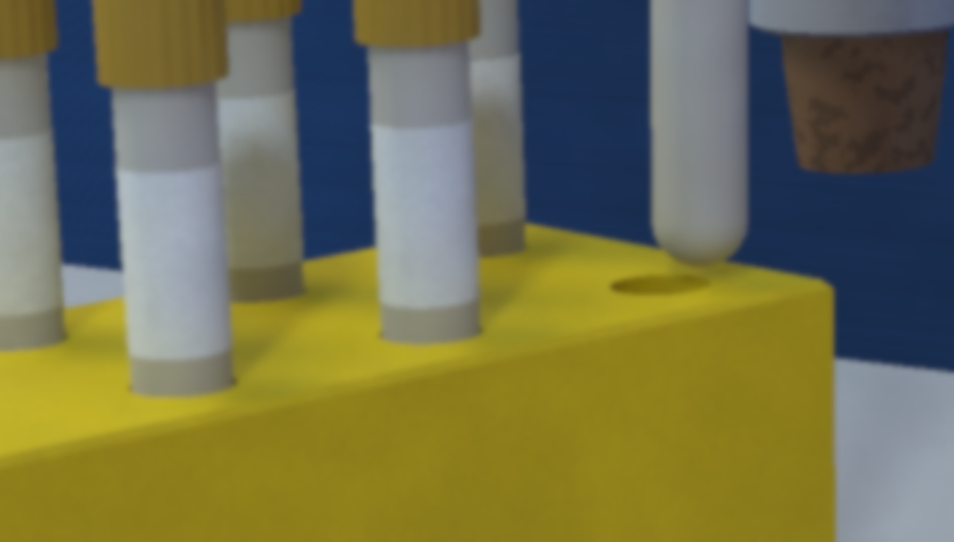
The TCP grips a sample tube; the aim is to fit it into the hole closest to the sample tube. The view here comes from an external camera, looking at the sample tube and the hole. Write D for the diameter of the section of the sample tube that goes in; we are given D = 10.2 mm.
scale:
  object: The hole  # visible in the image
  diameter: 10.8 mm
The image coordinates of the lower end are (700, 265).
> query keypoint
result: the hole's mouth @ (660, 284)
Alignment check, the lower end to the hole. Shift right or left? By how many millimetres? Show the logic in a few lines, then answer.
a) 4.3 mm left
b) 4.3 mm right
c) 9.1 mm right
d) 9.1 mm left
Lower end at (700, 265), hole at (660, 284)
Gap along the axis ≈ 1.5 mm
Pushed straight in, it lands at (700, 279)
Its miss has a component of 40.5 px right
Scale that way ≈ 9.35 px/mm
Offset = 40.5 / 9.35 = 4.3 mm
Answer: a
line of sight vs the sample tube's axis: 81 degrees
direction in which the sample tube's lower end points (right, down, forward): [0.03, 0.97, 0.25]
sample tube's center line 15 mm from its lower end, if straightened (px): (697, 127)
